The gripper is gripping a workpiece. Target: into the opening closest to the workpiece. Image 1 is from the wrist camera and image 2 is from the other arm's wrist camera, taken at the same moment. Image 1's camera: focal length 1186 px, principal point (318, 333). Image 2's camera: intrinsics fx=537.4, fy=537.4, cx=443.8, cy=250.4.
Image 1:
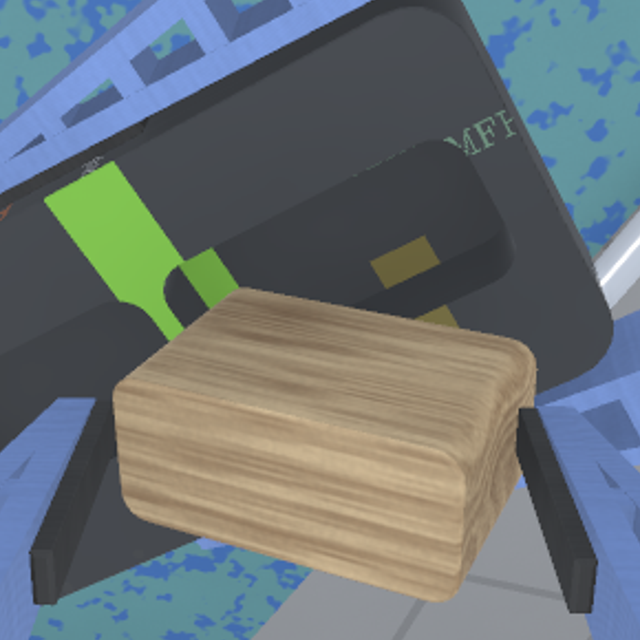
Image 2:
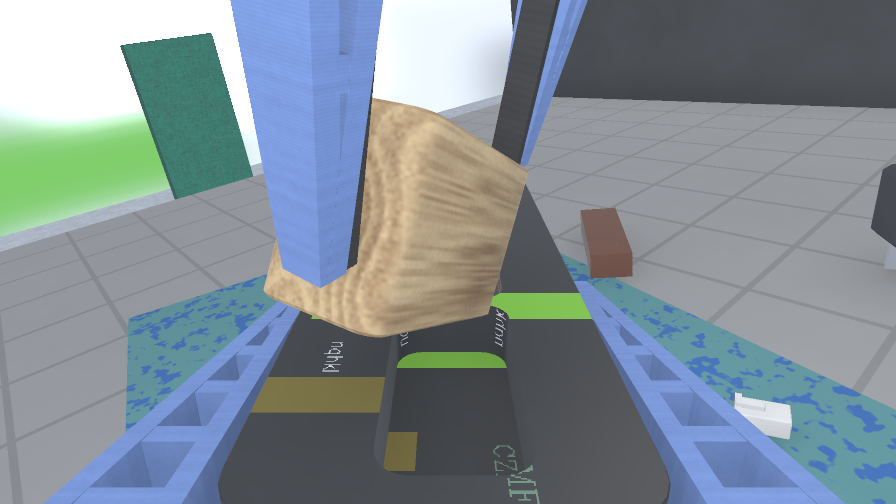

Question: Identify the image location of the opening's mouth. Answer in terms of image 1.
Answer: (336, 273)
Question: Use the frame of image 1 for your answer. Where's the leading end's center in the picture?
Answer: (373, 378)
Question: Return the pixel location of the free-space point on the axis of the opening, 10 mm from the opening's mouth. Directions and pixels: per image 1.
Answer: (335, 312)
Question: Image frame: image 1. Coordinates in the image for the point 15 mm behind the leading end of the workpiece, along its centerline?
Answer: (323, 436)
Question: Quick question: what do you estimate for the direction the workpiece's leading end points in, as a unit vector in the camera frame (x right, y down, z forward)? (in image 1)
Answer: [0.42, -0.41, 0.81]
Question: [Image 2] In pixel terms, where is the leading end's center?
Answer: (393, 305)
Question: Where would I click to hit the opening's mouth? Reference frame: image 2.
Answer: (453, 370)
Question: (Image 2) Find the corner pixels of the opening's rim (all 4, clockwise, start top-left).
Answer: (397, 304), (506, 304), (543, 475), (369, 475)
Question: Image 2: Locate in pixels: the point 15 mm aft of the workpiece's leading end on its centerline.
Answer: (418, 212)
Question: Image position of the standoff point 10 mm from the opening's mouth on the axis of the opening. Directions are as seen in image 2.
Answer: (453, 318)
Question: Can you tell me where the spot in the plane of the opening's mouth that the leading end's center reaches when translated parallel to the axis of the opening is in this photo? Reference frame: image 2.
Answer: (396, 371)
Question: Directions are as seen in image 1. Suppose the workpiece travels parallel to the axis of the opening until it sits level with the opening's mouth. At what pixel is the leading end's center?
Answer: (372, 326)
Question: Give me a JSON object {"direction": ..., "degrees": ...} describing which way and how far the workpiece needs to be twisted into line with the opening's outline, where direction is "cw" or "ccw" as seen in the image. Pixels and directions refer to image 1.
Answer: {"direction": "ccw", "degrees": 28}
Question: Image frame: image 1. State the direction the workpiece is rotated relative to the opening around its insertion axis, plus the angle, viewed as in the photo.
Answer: clockwise, 28°
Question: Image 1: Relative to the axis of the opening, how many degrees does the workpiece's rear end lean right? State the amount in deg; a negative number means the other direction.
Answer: -23
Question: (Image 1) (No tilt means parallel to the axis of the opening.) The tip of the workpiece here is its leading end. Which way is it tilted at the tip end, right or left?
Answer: right
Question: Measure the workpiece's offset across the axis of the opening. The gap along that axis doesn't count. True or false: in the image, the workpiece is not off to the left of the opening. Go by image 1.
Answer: True
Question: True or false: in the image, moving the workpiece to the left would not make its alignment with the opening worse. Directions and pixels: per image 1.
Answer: True
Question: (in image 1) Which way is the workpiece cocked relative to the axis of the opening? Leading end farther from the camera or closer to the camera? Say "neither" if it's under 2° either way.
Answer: farther
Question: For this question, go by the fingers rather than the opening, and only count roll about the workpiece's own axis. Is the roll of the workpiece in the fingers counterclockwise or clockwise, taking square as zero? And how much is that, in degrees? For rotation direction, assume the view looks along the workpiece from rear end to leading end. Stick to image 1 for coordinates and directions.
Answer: 1° counterclockwise
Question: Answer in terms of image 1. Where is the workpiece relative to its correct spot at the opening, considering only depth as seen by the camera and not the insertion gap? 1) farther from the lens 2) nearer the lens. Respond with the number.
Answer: 1
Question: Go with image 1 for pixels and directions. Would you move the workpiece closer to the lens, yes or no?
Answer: Yes
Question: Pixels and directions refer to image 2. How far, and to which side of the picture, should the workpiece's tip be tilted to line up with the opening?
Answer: 16° to the right
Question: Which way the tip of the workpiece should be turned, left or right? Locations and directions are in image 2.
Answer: It should be turned to the right.
